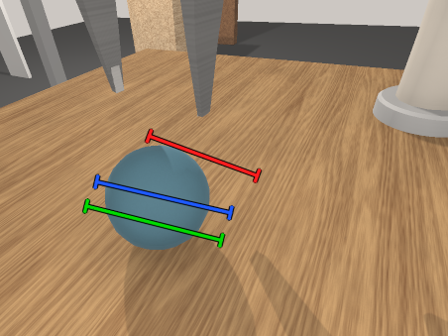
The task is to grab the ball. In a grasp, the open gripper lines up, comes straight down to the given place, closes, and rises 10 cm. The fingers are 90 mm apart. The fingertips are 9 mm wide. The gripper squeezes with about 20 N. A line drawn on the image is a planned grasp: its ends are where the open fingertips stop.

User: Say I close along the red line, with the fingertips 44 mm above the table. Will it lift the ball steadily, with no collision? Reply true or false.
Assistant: false
